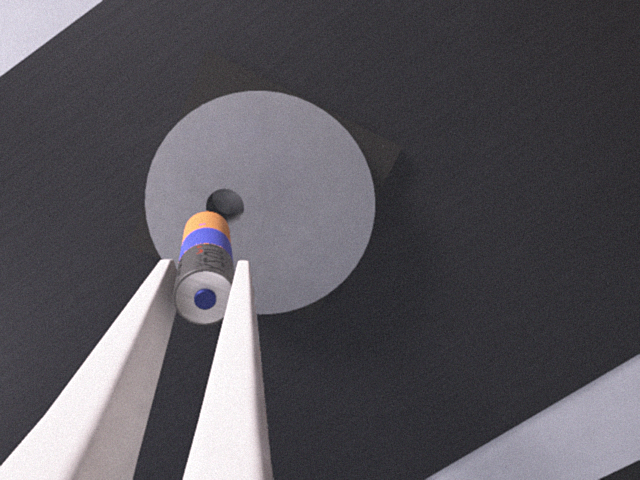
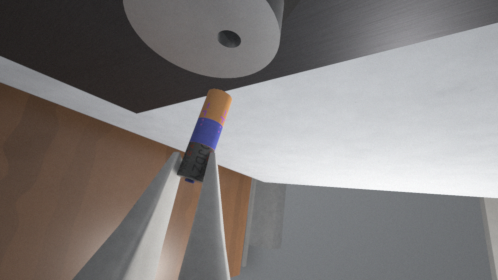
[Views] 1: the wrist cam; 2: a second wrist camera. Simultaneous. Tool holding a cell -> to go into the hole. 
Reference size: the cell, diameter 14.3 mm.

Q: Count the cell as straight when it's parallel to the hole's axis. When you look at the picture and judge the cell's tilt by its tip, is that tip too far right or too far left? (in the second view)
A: The tip is too far right.

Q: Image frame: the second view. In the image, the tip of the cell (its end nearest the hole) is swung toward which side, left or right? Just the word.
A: right

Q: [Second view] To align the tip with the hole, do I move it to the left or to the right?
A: left
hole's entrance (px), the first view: (225,207)
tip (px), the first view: (207,232)
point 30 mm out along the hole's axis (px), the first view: (215,226)
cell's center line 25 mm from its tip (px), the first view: (206,259)
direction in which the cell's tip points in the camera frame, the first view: [-0.21, -0.30, 0.93]
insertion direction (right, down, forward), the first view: [-0.08, -0.27, 0.96]
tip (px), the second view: (220,95)
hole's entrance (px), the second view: (229,39)
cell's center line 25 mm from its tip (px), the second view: (206,134)
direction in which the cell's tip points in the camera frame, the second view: [0.27, -0.91, 0.31]
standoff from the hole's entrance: 39 mm
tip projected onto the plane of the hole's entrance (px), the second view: (231,40)
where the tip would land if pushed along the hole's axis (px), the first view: (221,206)

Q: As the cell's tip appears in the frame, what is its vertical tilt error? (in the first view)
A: Tip tilted up
